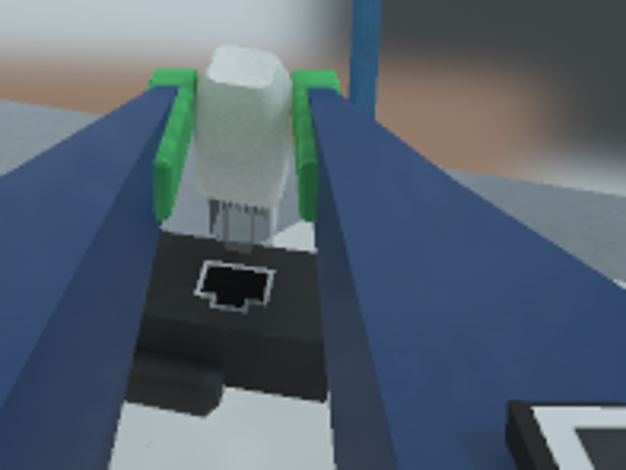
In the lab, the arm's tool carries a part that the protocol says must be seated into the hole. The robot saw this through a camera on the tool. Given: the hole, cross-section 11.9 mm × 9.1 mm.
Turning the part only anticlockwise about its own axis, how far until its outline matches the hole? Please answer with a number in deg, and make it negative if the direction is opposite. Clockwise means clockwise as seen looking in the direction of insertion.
2
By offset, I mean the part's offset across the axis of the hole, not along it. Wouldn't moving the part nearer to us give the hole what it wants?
Yes
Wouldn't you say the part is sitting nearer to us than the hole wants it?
No
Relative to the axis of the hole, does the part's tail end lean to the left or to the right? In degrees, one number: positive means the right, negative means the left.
0
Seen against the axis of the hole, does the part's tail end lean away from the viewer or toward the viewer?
Toward
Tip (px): (244, 228)
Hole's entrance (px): (235, 282)
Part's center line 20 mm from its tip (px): (243, 158)
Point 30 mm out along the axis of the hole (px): (232, 157)
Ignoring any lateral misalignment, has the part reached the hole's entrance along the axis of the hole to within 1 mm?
No
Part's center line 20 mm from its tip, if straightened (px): (243, 145)
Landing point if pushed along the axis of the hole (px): (244, 258)
